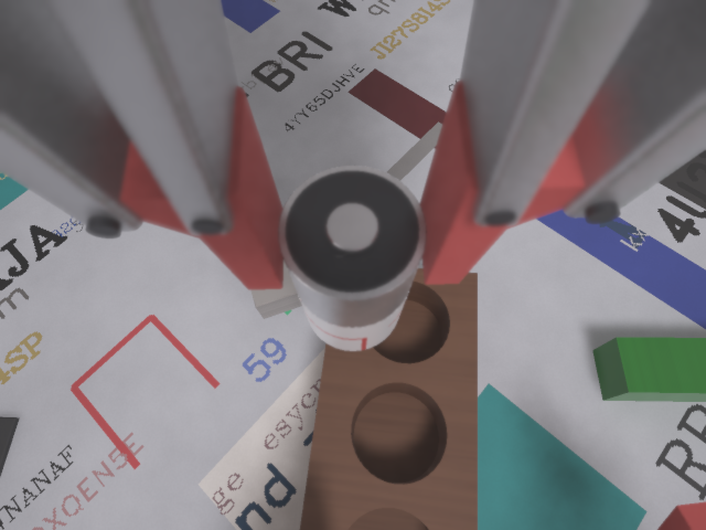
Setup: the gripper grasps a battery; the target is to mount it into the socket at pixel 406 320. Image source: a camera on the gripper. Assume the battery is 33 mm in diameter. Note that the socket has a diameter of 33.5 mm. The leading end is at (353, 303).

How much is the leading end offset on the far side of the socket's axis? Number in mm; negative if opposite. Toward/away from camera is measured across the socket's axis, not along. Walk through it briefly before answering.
Leading end at (353, 303), socket at (406, 320)
Gap along the axis ≈ 19.9 mm
Pushed straight in, it lands at (355, 321)
Its miss has a component of 3.3 px nearer to the camera
Scale that way ≈ 2.48 px/mm
Offset = 3.3 / 2.48 = 1.3 mm
Final answer: -1.3
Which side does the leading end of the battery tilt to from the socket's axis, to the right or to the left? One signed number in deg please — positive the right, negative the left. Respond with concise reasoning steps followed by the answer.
Leading end at (353, 303)
50 mm back along its center line: (352, 247)
If it were straight, that would be at (344, 234)
The difference has a component of 9.1 px to the right
At about 4.06 px/mm, that's 9.1 / 4.06 = 2.2 mm
Its top leans asin(2.2 / 50) = 3° that way, so its leading end points to the left
Final answer: -3
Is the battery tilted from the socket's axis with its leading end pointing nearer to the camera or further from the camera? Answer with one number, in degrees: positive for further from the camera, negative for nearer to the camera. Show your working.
If it were straight, the battery would be seen about 20° from end-on
It's seen about 16° from end-on
Its top leans 20 - 16 = 4° nearer to the camera, so its leading end points further from the camera
Final answer: 4
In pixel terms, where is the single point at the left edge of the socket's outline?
(363, 318)
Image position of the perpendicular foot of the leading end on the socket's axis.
(409, 302)
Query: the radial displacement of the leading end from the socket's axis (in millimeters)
19.7
